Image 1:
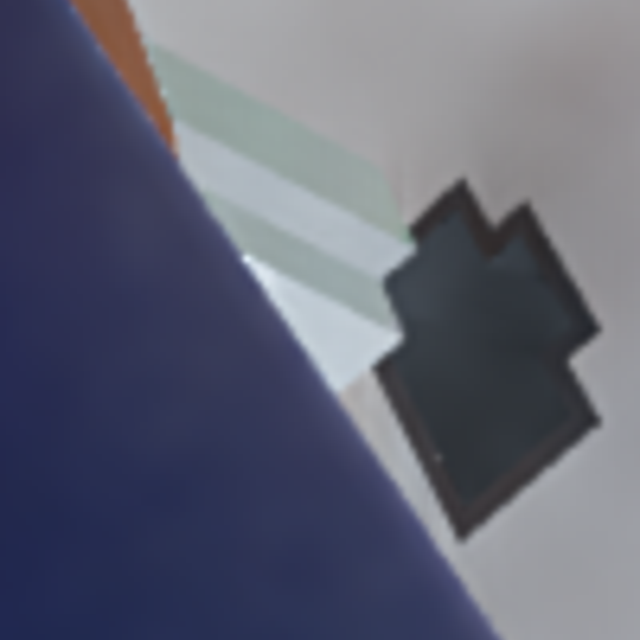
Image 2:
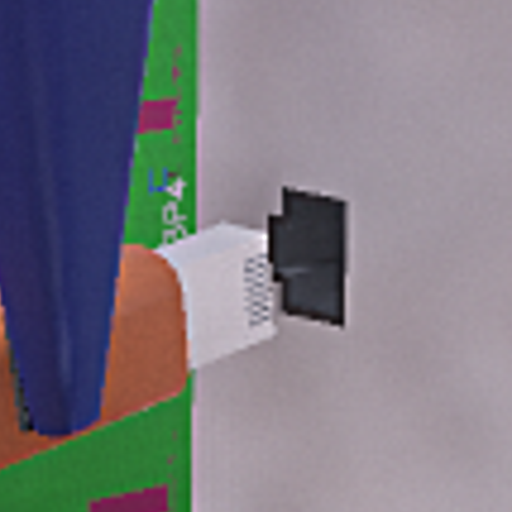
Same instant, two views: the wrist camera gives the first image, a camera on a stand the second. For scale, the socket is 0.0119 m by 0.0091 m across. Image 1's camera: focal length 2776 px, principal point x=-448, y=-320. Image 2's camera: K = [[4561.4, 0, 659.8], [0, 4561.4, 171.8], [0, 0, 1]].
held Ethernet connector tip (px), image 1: x=314, y=285
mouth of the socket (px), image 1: x=461, y=355
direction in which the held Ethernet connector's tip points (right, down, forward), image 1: [0.81, 0.45, 0.37]
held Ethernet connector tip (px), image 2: x=250, y=278
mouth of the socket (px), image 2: x=313, y=257
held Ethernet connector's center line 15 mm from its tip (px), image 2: x=149, y=318
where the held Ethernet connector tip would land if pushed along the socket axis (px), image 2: x=309, y=263
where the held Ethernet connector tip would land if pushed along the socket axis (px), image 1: x=463, y=332
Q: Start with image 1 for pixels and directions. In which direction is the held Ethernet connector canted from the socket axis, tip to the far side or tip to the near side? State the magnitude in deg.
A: near side, 4°
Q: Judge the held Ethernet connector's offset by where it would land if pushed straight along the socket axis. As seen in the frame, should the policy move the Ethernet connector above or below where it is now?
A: Below
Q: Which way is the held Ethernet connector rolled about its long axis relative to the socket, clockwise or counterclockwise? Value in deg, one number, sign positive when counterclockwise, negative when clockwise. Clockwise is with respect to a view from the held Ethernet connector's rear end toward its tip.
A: 0
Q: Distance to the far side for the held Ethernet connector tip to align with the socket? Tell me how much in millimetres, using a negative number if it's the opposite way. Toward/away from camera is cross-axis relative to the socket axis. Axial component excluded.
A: -0.2
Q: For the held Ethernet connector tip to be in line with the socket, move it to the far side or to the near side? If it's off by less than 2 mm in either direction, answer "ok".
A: ok
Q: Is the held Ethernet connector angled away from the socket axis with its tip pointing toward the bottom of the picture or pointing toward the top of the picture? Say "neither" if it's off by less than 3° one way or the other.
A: down
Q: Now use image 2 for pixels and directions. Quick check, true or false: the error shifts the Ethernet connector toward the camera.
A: False
